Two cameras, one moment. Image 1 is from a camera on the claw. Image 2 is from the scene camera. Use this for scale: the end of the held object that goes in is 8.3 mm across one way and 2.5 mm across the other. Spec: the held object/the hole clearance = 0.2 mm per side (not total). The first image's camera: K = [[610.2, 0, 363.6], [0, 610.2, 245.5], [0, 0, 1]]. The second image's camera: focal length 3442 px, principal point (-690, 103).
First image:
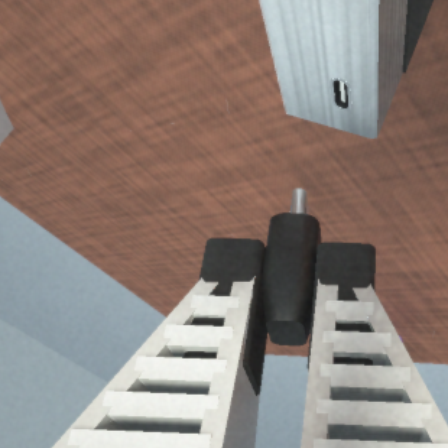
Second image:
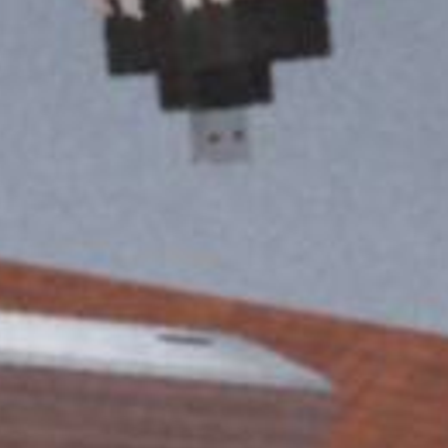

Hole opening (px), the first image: (341, 94)
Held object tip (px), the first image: (300, 201)
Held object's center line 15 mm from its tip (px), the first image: (292, 276)
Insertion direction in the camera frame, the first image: [0.33, -0.88, 0.34]
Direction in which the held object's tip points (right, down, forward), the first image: [0.04, -0.86, 0.51]
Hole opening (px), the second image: (183, 340)
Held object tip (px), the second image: (222, 163)
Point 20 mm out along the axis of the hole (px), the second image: (220, 189)
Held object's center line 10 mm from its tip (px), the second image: (215, 85)
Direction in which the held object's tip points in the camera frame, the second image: [0.08, 1.00, -0.03]
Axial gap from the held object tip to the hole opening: 23 mm
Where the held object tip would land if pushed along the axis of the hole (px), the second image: (179, 338)
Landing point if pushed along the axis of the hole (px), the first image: (345, 96)
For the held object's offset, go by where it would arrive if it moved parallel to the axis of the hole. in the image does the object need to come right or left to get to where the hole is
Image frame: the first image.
left
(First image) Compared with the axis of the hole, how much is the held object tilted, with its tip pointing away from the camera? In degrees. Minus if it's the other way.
14
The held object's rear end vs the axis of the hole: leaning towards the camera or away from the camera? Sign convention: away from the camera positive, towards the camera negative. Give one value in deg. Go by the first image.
-14
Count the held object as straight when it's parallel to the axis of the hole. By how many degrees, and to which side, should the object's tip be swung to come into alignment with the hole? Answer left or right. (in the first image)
14 degrees, right
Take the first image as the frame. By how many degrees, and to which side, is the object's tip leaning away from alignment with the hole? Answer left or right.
14 degrees, left
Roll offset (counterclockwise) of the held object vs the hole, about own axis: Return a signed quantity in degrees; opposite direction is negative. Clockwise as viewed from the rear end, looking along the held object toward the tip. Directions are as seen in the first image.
0
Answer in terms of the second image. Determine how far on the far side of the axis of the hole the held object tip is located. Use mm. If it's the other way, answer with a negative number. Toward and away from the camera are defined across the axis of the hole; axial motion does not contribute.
1
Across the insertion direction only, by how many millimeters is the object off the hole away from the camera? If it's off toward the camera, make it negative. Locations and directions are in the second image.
+1 mm
